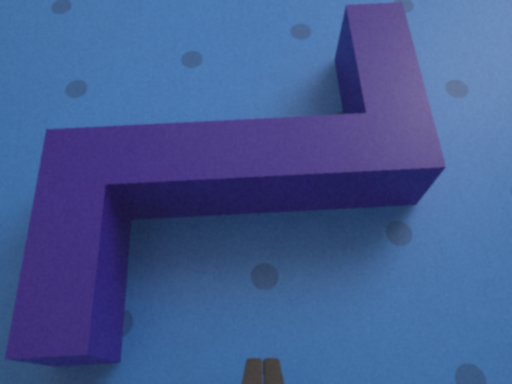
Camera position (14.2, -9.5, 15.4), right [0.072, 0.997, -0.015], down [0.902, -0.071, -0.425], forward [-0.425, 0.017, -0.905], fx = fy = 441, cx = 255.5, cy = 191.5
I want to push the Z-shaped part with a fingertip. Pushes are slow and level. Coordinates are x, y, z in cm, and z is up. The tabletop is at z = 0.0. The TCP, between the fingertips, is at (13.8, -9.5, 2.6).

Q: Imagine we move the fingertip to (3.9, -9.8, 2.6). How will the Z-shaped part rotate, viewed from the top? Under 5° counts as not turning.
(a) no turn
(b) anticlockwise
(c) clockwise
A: a

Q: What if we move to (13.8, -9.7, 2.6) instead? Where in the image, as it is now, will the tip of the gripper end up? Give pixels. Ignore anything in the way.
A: (253, 383)

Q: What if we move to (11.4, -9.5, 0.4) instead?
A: (257, 306)
